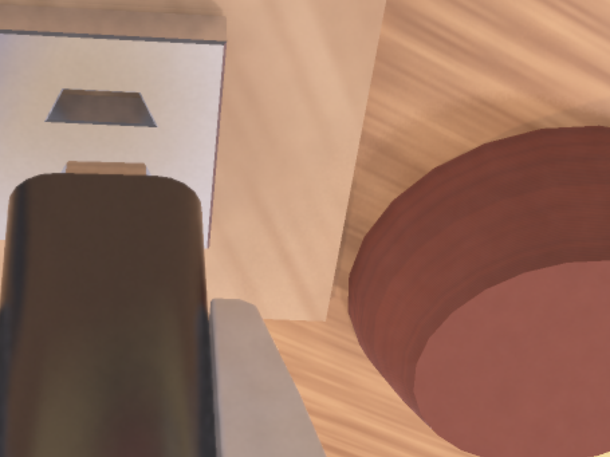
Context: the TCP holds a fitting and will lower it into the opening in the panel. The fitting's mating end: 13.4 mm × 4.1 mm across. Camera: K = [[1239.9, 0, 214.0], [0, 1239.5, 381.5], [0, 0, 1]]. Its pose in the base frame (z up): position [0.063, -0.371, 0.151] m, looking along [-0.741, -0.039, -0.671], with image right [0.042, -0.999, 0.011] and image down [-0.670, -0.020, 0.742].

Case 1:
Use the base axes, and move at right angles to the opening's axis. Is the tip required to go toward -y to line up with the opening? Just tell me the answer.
no

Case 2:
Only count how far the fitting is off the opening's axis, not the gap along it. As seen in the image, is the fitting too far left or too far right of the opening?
Too far right

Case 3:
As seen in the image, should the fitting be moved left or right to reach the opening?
Left

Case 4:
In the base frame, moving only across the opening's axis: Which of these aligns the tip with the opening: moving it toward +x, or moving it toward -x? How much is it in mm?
5 mm -x

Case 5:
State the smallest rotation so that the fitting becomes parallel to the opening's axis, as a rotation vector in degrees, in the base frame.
[-2, 6, 0]

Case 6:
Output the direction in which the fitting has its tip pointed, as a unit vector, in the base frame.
[0.10, 0.04, -0.99]

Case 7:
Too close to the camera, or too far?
Too close.

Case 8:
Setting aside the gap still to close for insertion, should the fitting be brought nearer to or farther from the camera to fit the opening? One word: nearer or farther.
farther

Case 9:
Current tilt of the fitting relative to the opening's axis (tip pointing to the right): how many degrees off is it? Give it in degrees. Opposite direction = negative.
-2.5

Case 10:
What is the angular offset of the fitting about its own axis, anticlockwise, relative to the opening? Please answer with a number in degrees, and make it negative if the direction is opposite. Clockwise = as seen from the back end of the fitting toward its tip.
-0.5

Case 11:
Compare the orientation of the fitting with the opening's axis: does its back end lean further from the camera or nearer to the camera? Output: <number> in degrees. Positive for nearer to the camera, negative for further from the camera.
-5.8

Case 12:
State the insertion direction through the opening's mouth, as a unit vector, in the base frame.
[0.00, 0.00, -1.00]
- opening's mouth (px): (101, 107)
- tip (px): (106, 173)
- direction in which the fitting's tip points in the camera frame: [-0.04, -0.81, 0.59]
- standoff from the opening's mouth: 21 mm
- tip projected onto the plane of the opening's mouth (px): (113, 75)
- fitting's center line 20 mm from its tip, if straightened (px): (97, 287)
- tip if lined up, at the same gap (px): (92, 206)
